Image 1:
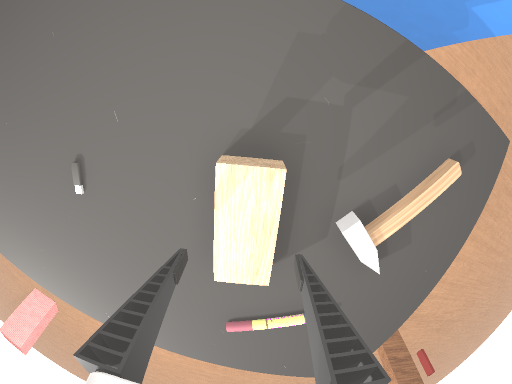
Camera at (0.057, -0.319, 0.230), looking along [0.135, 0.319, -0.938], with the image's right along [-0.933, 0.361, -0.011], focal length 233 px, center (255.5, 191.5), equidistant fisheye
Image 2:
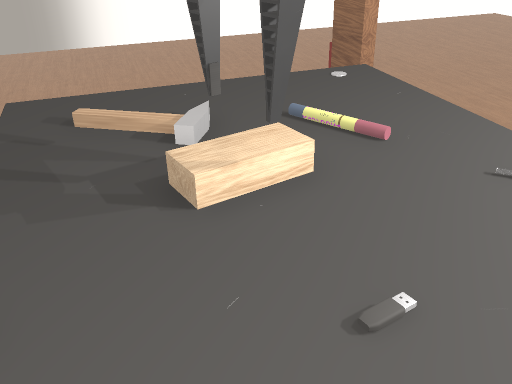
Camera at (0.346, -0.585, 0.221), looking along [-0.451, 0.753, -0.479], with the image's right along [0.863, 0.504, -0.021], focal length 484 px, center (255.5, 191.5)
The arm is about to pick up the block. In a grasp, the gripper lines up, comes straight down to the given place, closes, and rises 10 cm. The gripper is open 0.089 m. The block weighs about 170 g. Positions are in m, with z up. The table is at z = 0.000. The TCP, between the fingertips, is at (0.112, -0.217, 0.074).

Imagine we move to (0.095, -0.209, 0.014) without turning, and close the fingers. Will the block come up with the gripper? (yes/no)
no

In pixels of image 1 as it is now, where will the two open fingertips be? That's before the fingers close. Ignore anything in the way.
(220, 223) and (304, 226)

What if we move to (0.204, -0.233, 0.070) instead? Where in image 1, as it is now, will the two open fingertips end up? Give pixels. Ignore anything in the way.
(109, 258) and (190, 270)

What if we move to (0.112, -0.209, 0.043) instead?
(200, 241) and (292, 246)

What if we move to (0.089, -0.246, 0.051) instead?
(202, 205) and (306, 209)

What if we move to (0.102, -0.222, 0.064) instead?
(198, 239) and (302, 243)

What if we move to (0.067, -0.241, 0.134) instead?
(208, 262) and (369, 263)

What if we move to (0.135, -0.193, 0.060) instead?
(184, 270) and (276, 276)

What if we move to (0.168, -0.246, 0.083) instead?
(118, 247) and (216, 258)

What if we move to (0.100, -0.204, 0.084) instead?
(204, 269) and (313, 273)
